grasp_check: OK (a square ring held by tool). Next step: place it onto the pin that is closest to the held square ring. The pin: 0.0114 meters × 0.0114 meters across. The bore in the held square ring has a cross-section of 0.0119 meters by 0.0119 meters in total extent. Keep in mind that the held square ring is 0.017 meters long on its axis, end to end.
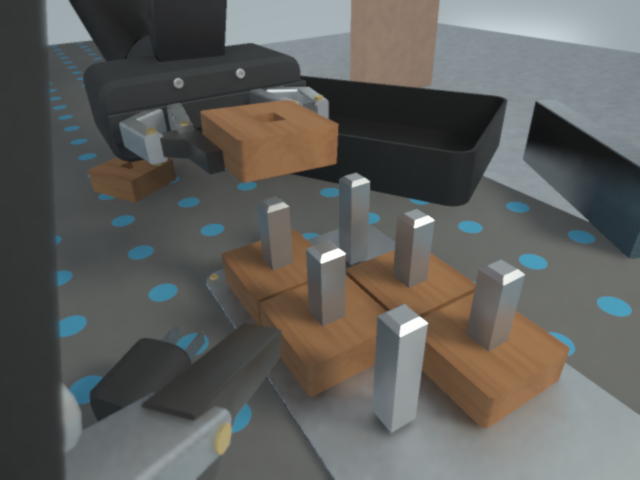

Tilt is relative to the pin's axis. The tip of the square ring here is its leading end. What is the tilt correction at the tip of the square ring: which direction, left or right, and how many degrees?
Right, 3°
